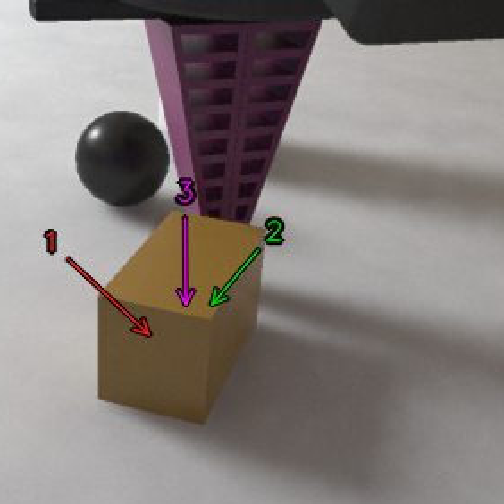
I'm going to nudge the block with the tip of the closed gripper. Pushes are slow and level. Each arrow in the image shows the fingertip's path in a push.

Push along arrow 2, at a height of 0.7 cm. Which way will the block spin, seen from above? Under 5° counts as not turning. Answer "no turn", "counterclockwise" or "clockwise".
no turn
